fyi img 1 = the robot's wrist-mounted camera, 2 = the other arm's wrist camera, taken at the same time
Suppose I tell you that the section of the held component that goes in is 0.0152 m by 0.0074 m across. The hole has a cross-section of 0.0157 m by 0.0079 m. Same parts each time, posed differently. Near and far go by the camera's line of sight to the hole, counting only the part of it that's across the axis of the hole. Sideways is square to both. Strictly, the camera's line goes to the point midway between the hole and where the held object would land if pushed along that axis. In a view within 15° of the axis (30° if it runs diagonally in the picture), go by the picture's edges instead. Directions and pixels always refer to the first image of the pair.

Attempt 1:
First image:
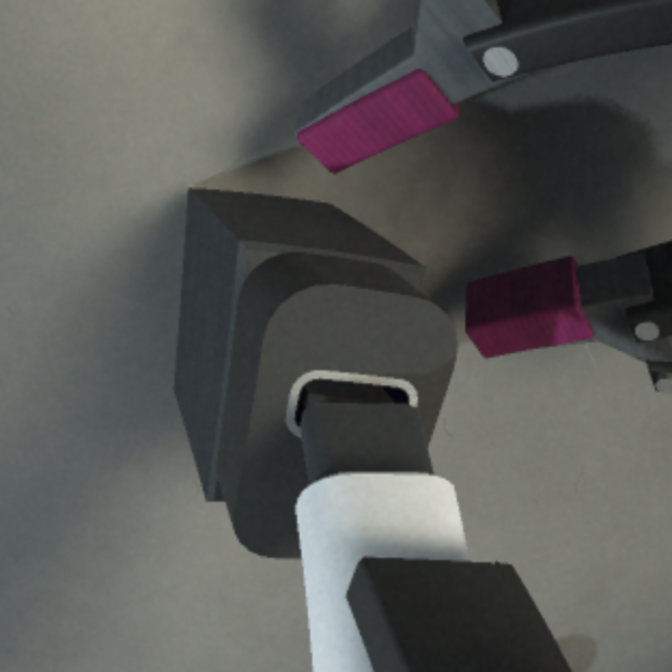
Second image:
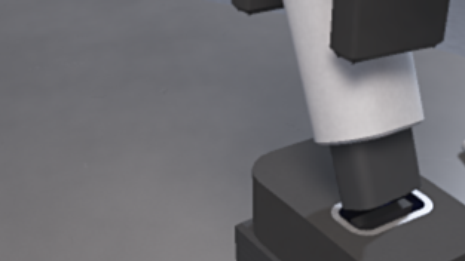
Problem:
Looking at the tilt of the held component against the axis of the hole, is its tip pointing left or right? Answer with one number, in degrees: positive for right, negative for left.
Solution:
18.4
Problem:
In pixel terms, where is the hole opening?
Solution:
[353, 408]
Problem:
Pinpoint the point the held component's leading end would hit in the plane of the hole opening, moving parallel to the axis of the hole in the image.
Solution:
[353, 410]

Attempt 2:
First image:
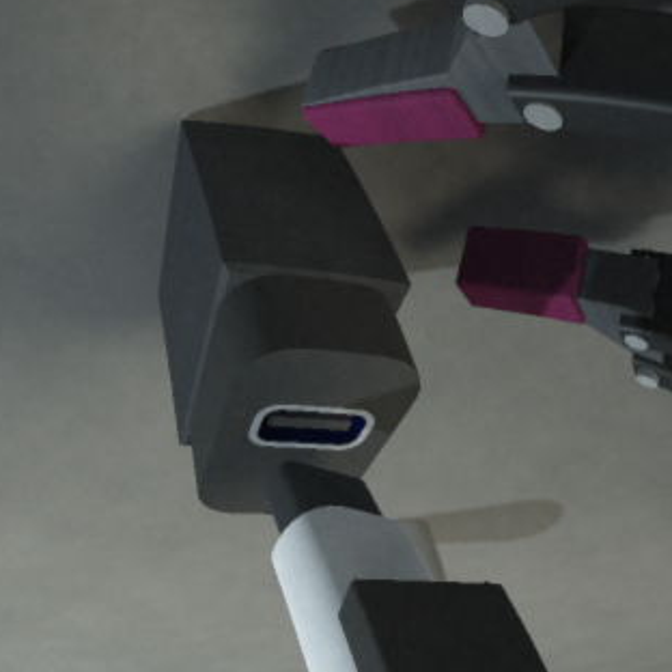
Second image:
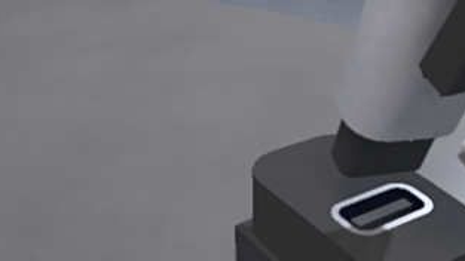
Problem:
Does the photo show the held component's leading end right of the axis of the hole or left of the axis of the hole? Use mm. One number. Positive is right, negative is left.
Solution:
-1.4
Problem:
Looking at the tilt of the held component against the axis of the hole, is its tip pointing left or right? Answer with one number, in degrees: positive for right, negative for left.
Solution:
-10.3
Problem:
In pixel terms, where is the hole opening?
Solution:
[312, 427]
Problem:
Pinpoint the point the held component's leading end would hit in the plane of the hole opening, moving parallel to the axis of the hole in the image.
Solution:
[305, 439]

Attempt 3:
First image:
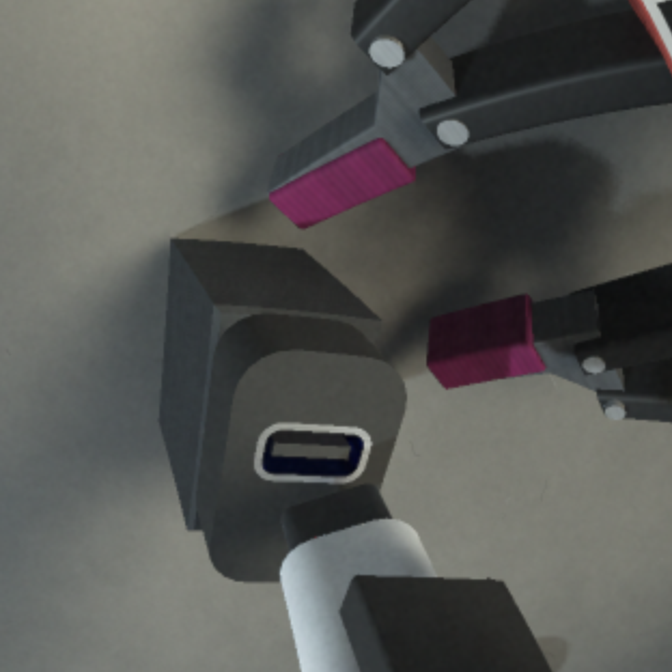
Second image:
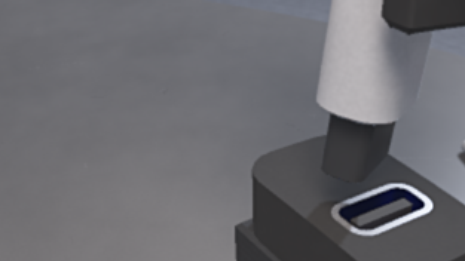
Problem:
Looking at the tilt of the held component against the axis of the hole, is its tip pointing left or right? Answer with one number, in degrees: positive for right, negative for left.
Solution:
3.2
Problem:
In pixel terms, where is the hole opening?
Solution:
[313, 454]
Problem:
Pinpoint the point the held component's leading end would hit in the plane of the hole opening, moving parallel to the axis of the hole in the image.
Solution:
[318, 485]

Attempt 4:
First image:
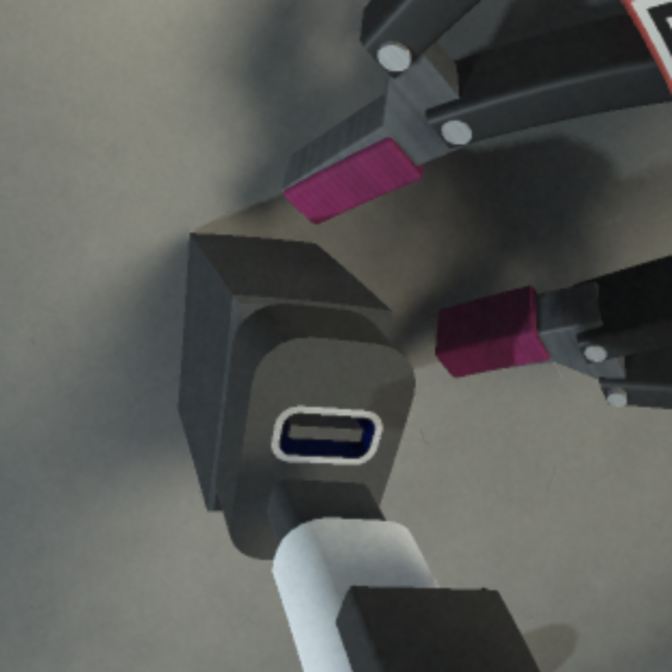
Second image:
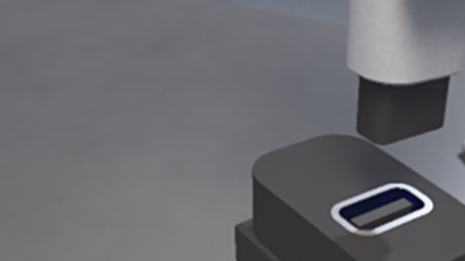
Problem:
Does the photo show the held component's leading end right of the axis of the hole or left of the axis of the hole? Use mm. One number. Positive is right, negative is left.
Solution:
-5.8
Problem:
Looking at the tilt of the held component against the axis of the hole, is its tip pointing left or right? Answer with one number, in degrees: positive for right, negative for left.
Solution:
0.0
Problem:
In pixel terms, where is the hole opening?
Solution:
[327, 436]
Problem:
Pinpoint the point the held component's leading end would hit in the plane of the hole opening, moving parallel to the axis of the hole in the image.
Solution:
[295, 451]

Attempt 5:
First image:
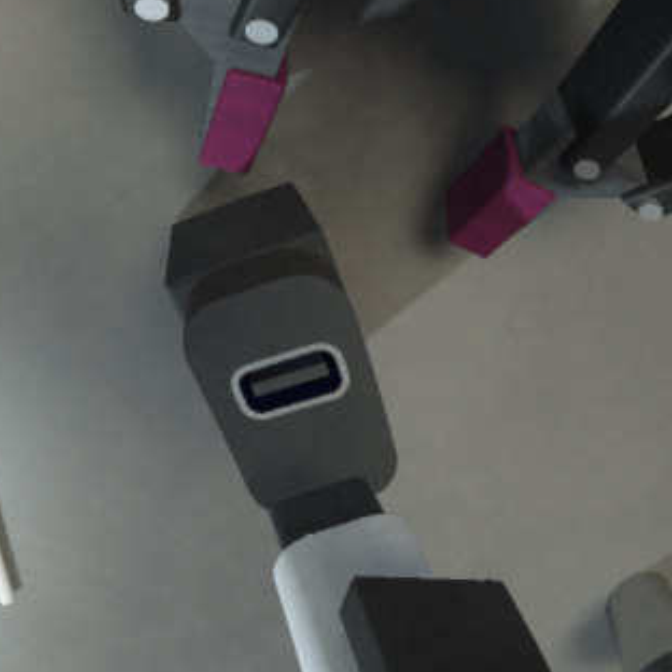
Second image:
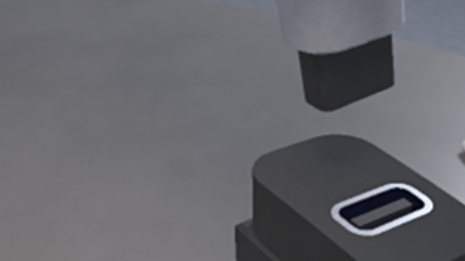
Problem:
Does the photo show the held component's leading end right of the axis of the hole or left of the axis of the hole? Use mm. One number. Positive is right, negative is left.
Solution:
0.9
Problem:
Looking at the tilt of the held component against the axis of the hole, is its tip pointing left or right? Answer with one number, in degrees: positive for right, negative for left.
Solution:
-10.0
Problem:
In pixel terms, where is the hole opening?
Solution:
[290, 382]
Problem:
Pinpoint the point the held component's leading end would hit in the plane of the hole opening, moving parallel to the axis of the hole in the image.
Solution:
[308, 442]
